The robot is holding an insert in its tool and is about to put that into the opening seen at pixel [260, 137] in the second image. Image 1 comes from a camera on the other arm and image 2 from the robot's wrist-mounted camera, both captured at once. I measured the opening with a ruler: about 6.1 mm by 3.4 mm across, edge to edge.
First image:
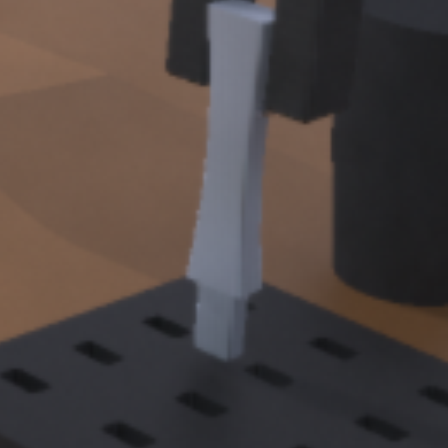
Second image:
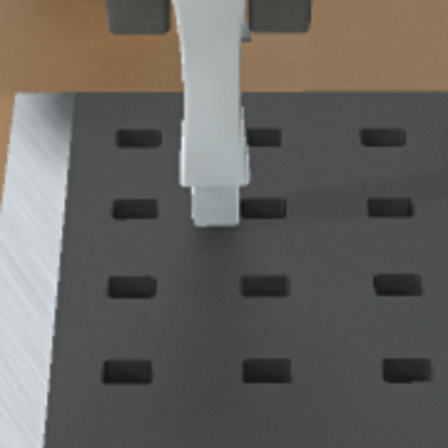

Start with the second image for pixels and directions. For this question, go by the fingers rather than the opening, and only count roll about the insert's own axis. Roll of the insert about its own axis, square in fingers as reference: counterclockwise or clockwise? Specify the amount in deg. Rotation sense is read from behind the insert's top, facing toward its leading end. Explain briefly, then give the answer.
Across its leading end, its midline runs from (193, 217) to (238, 216)
Square in the fingers, that would run from (193, 217) to (238, 216)
So it's rolled about 0°
Answer: 0°

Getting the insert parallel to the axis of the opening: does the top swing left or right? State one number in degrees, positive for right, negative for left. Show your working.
Leading end at (216, 216)
30 mm back along its center line: (211, 42)
If it were straight, that would be at (213, 32)
The difference has a component of 2.3 px left
At about 9.45 px/mm, that's 2.3 / 9.45 = 0.2 mm
Its top leans asin(0.2 / 30) = 0° that way
Answer: 0

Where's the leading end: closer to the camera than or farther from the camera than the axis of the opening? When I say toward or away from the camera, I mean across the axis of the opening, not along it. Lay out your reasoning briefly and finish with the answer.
The second image: leading end at (216, 216), opening at (260, 137)
The first image: leading end at (217, 350), opening at (333, 348)
Let g be the gap along the axis, d the offset away from the second image's camera, and s the offset to the right in the second image
s ≈ -5.7 mm
In the second image it looks -9.9 mm out along the axis: 0.69 g + 0.72 d + 0.02 s = -9.9
In the first image it looks -2.3 mm out along the axis: 0.91 g + 0.34 d - 0.24 s = -2.3
Solving: g = 1.6 mm, d = -15.2 mm
Answer: Closer

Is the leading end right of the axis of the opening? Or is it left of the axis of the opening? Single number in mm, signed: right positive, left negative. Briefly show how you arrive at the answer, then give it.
Leading end at (216, 216), opening at (260, 137)
Gap along the axis ≈ 1.8 mm
Pushed straight in, it lands at (216, 225)
Its miss has a component of 43.8 px left
Scale that way ≈ 7.7 px/mm
Offset = 43.8 / 7.7 = 5.7 mm
Answer: -5.7

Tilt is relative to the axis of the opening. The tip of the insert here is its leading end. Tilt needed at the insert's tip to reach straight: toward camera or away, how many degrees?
Toward, 3°

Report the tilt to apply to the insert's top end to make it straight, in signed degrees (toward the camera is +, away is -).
-3°
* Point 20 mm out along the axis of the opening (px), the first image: (357, 196)
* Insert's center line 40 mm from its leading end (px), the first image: (246, 29)
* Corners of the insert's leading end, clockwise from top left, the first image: (191, 345), (207, 338), (243, 354), (228, 362)
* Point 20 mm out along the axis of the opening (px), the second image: (264, 21)
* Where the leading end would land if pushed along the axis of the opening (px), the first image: (216, 363)

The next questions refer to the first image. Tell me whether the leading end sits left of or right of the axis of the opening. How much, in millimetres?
Left, 13.7 mm

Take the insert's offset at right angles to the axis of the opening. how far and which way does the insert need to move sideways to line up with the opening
13.7 mm right

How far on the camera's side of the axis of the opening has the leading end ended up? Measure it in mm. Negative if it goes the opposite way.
9.0

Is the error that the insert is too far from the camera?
No
